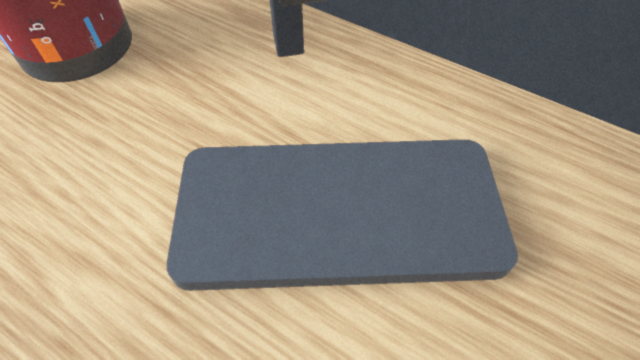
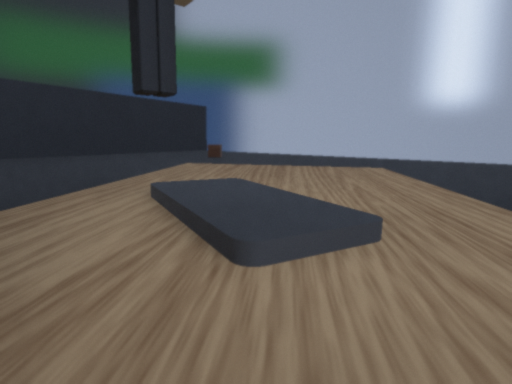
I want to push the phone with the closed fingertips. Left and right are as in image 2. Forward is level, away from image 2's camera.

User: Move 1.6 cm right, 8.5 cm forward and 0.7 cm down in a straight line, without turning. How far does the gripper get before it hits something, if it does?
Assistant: All the way
